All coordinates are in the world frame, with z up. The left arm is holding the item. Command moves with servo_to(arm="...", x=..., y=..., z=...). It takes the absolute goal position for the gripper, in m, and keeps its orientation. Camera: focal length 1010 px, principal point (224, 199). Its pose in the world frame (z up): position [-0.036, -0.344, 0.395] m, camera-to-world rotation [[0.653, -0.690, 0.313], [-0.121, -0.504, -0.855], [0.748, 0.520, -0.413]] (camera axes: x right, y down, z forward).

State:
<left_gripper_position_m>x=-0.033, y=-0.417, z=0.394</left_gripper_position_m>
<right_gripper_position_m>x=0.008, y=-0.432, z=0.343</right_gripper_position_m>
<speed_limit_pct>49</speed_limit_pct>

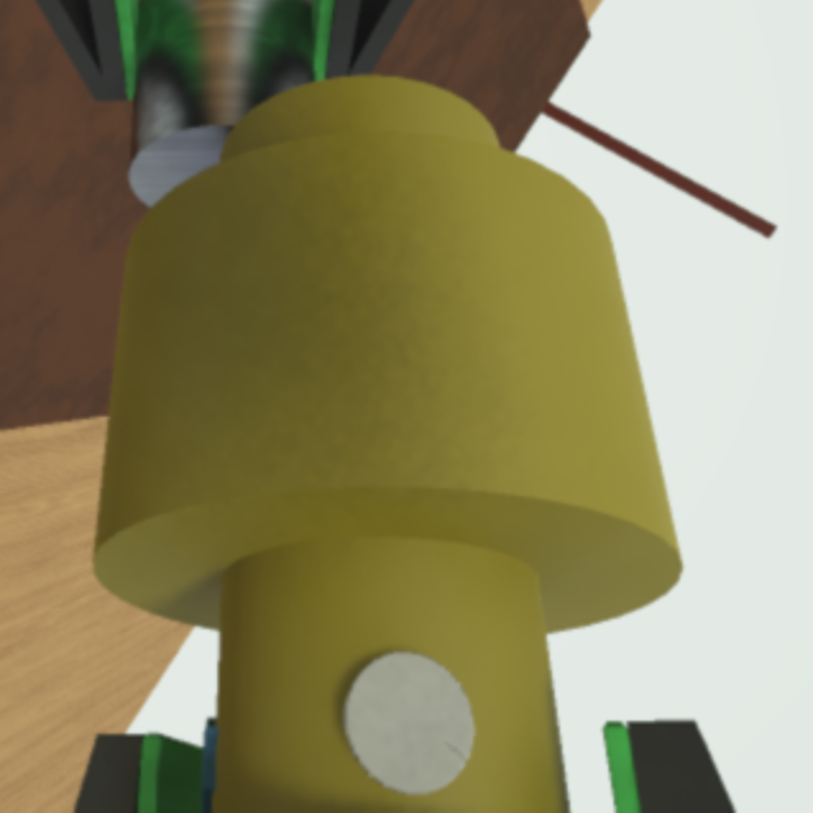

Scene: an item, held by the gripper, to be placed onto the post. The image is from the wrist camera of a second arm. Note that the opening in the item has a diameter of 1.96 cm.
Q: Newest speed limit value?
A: 49%
